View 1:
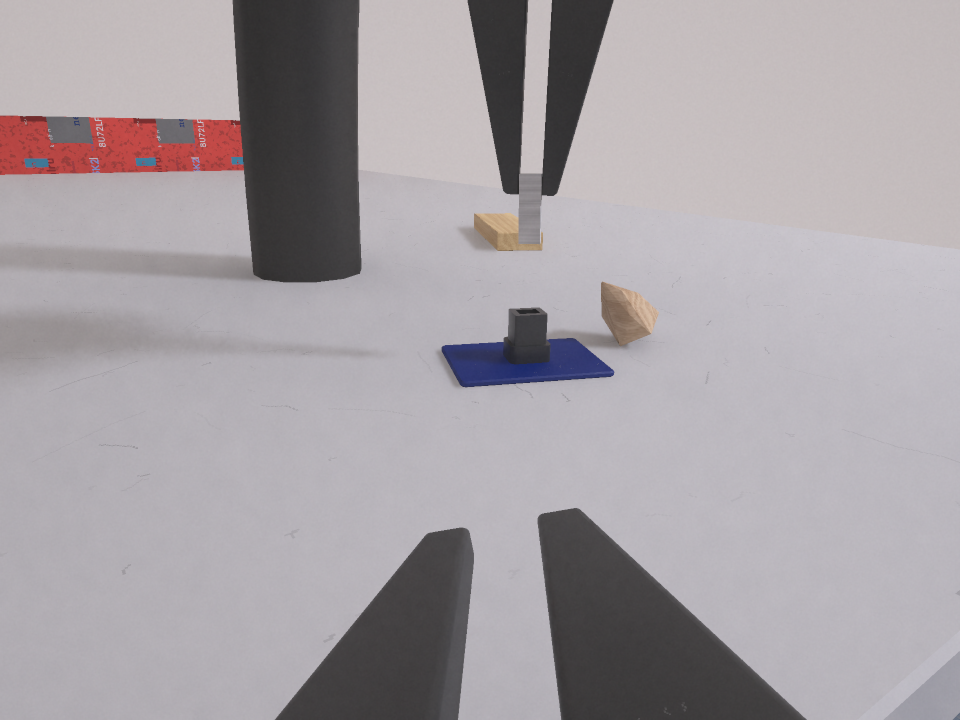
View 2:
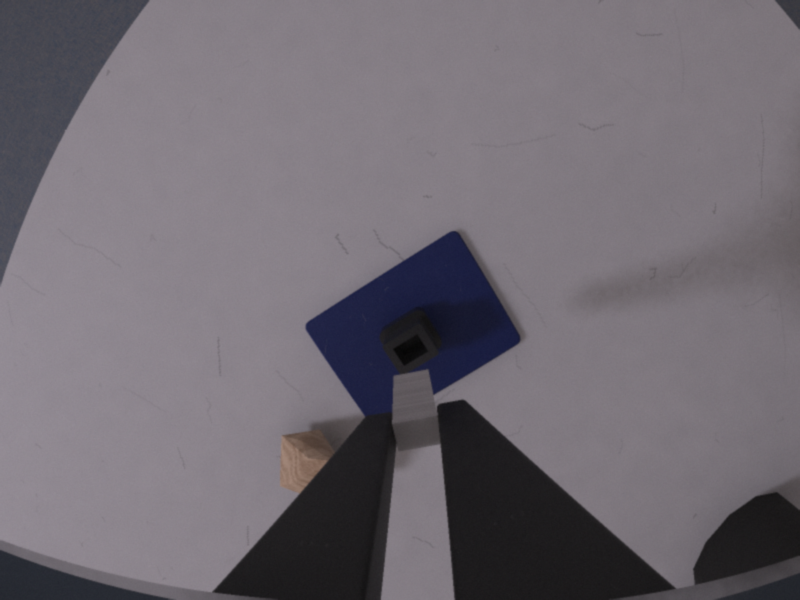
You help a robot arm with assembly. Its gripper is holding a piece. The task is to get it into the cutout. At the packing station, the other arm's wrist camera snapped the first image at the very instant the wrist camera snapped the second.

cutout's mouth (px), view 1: [527, 311]
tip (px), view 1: [529, 243]
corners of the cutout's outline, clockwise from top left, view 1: [515, 310], [535, 309], [540, 313], [519, 314]
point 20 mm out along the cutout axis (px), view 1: [529, 267]
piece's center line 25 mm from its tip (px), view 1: [530, 184]
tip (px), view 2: [413, 384]
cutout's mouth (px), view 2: [410, 350]
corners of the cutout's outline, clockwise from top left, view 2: [392, 348], [417, 334], [428, 351], [404, 366]
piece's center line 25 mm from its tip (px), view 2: [416, 425]
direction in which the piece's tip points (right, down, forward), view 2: [0.00, -0.17, 0.98]
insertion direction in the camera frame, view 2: [0.02, -0.15, 0.99]
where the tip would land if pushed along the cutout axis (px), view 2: [412, 353]
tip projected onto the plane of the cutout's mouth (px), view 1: [527, 310]
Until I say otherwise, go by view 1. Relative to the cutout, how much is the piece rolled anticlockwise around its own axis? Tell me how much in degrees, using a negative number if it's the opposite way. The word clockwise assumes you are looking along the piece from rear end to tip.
-21
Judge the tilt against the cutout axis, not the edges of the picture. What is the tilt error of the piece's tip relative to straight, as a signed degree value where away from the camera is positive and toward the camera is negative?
-2°
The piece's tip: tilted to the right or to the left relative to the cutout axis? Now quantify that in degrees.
right, 1°
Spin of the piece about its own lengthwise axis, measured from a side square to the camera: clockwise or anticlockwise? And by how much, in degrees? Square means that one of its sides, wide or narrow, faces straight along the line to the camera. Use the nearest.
clockwise, 4°
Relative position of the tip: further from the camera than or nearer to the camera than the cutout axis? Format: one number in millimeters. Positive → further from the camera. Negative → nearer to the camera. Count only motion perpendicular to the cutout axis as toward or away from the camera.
1.3
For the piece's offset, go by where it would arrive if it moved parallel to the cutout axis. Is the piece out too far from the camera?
Yes
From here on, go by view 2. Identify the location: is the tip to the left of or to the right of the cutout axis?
right
